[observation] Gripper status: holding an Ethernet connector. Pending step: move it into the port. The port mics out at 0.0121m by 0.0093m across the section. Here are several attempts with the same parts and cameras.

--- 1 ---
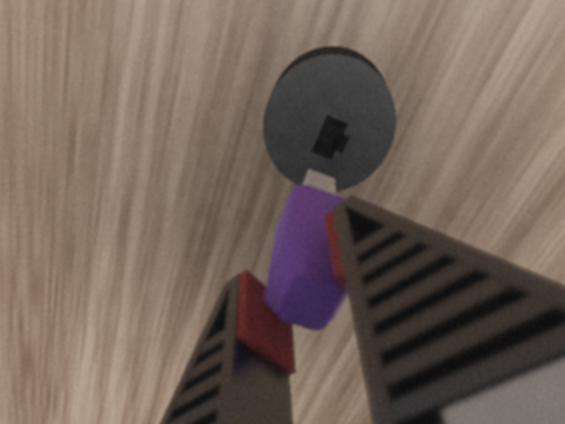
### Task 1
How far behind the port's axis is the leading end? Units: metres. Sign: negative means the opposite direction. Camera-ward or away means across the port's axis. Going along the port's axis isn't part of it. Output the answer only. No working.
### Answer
+0.0018

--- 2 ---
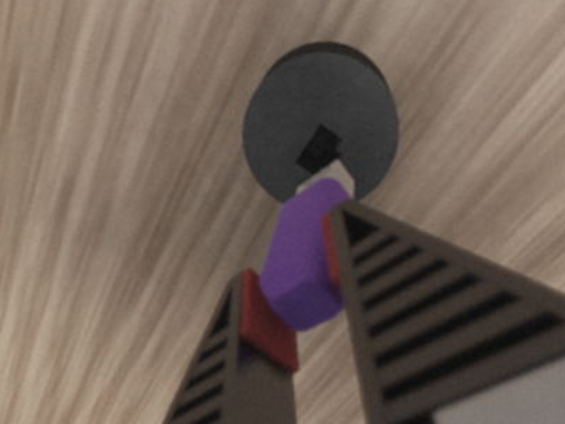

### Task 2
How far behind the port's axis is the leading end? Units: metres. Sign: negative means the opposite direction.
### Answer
+0.0022
